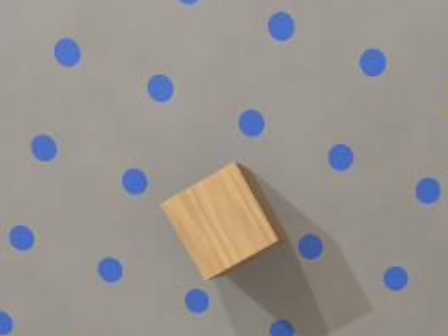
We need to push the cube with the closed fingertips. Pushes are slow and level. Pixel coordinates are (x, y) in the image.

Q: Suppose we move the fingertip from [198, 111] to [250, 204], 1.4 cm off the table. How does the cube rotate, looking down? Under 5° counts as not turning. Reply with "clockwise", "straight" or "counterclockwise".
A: clockwise
